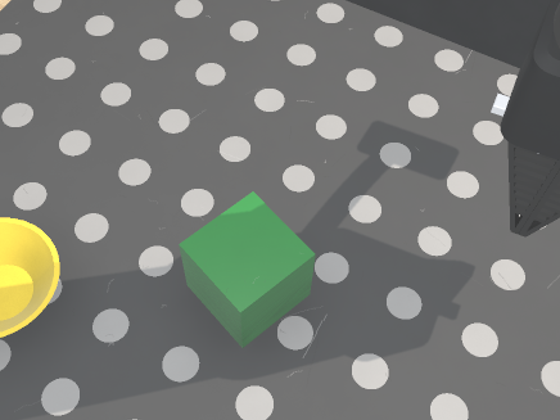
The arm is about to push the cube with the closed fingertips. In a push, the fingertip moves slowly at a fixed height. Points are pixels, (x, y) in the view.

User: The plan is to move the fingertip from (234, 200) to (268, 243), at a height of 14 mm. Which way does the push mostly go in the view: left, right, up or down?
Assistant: down

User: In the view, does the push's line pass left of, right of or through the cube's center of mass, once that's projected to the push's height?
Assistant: Right of it

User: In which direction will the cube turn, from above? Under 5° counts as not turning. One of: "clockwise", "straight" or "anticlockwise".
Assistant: clockwise
